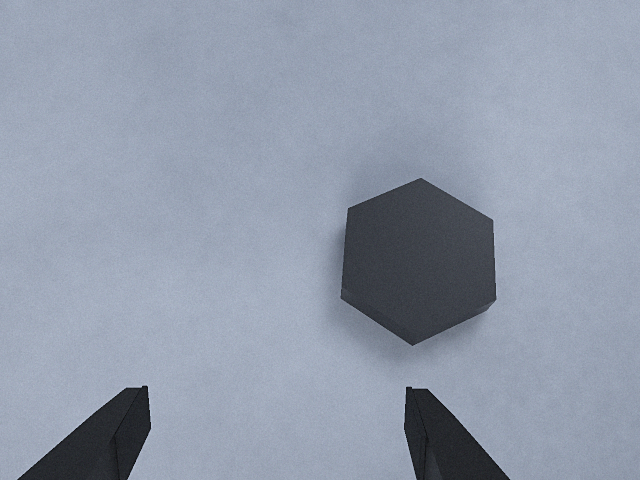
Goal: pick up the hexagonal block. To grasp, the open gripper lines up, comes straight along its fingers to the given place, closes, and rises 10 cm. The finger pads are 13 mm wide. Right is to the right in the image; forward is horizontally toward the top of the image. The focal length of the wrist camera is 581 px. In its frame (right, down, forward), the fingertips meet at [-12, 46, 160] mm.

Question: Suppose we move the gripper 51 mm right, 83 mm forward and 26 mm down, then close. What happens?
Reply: The fingers miss it, and close on air.

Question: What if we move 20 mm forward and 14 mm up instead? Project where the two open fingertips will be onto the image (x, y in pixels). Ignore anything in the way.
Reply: [144, 323] and [408, 323]

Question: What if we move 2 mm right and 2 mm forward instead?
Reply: [158, 400] and [412, 400]

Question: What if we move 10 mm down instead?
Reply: [158, 411] and [400, 412]

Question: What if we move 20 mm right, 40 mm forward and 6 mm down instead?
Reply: [233, 278] and [458, 279]

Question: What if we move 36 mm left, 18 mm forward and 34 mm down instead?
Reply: [75, 366] and [281, 367]
